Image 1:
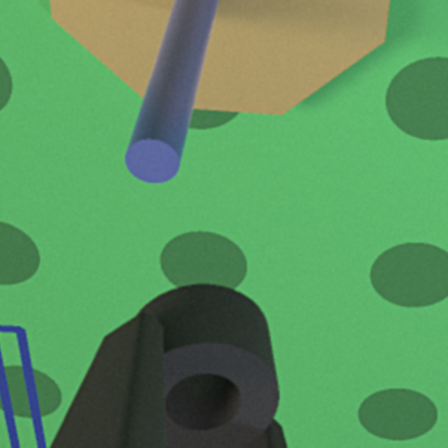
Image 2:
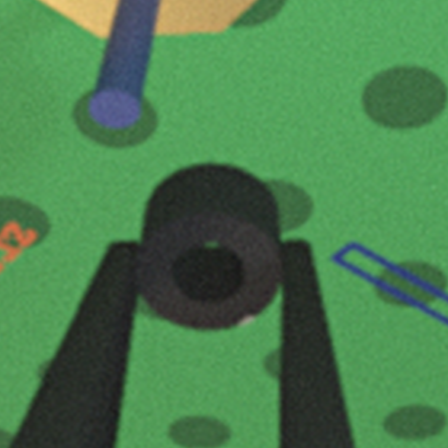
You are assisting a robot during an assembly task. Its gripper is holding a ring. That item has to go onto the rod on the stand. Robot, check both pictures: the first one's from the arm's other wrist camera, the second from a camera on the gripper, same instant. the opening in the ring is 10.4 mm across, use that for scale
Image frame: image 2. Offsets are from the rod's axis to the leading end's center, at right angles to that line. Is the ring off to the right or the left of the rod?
It's off to the right.
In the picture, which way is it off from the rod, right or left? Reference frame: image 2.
right
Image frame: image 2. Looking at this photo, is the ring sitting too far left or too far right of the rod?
It's sitting too far right.
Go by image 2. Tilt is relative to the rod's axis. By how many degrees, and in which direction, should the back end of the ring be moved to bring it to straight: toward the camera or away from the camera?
12°, away from the camera
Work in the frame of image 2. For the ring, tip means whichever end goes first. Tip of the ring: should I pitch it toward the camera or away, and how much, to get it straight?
Toward, 12°
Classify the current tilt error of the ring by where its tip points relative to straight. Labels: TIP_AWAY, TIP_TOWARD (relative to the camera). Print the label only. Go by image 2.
TIP_AWAY
